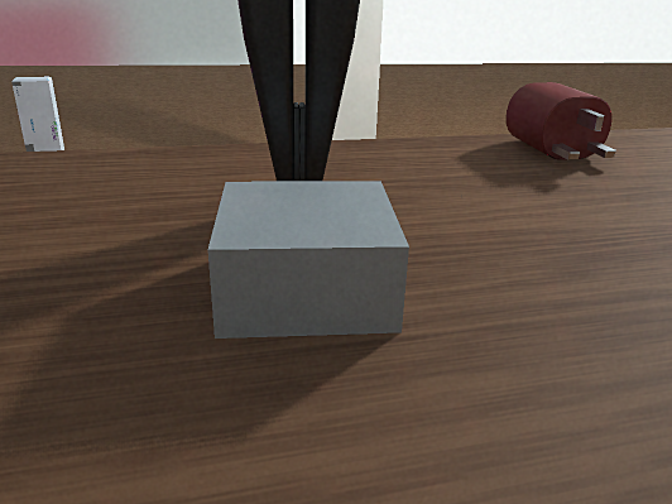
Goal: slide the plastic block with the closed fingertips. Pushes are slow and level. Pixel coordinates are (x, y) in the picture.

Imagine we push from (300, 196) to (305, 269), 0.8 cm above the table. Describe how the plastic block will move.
It slides along with almost no turn.
